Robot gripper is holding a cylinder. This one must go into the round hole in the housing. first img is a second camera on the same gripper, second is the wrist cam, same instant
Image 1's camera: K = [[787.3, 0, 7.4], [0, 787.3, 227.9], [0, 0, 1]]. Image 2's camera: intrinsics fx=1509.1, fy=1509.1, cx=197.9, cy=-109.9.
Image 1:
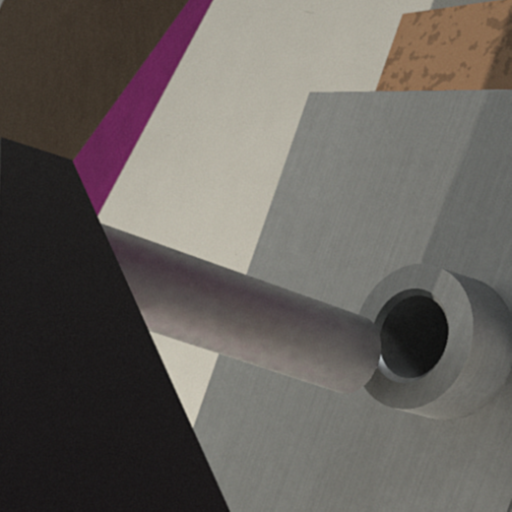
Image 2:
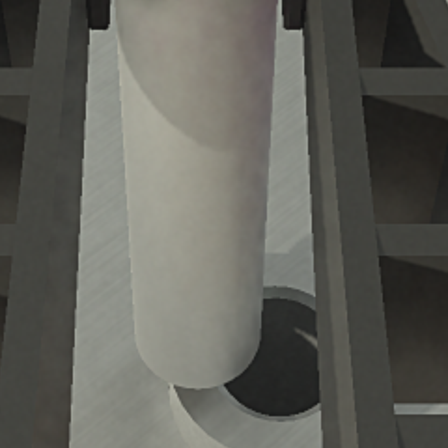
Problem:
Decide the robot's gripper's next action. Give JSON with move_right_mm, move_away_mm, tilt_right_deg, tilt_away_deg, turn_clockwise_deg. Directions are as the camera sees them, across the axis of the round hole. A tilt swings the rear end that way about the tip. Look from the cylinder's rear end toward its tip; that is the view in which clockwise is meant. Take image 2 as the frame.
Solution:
{"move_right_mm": 9.1, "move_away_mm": 0.0, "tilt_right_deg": 0, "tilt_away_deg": -3, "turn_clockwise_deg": 0}
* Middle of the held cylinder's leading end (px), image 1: (353, 355)
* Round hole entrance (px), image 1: (407, 335)
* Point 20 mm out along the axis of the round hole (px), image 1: (311, 306)
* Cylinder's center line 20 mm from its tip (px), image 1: (258, 322)
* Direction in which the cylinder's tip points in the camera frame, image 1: [0.92, 0.31, 0.24]
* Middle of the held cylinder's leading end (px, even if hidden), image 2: (197, 333)
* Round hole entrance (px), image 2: (278, 351)
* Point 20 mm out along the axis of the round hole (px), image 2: (285, 263)
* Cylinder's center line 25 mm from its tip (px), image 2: (197, 203)
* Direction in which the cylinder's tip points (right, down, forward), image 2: [0.00, 0.72, 0.69]
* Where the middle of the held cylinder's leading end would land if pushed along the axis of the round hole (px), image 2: (197, 347)
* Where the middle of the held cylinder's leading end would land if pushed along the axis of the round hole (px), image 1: (368, 359)

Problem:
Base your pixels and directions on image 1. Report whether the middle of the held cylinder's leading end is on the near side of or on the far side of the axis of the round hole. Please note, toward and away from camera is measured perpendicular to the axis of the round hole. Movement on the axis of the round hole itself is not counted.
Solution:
Far side

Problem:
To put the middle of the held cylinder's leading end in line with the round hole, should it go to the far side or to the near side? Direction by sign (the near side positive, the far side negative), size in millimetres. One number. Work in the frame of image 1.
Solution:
7
